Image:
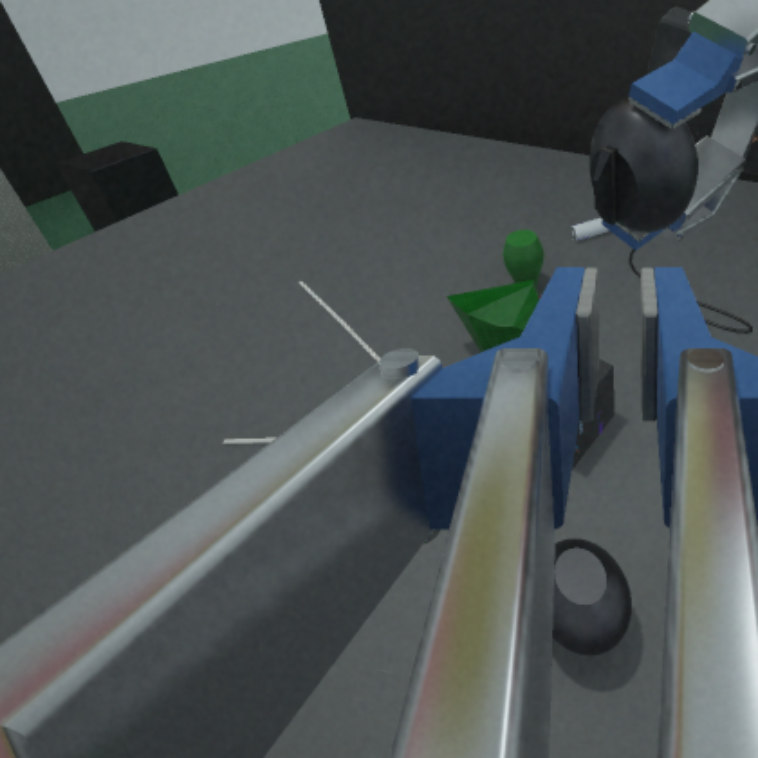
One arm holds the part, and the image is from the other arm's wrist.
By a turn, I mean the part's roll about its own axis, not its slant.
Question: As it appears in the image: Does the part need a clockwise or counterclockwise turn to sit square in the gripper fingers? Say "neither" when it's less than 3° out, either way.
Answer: Clockwise
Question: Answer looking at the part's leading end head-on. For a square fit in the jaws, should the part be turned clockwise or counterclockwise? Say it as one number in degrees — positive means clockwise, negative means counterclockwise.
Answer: 14.9
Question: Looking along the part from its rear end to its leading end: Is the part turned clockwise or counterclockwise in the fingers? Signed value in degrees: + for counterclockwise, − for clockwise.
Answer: -14.9
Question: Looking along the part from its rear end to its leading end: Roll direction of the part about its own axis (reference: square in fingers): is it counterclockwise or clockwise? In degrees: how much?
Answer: 14.9° clockwise
